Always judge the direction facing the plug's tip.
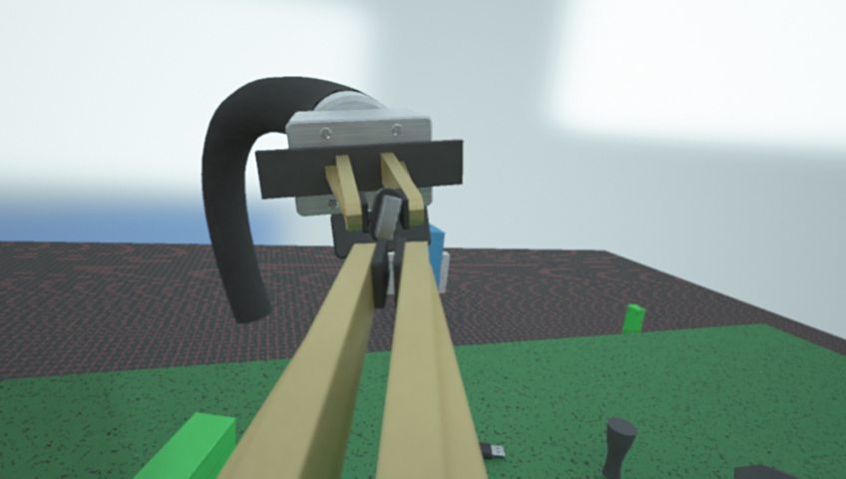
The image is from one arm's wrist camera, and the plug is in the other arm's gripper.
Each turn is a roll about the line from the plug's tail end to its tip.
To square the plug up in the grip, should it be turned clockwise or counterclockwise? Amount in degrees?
17.7° counterclockwise
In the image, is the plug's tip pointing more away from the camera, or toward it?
toward
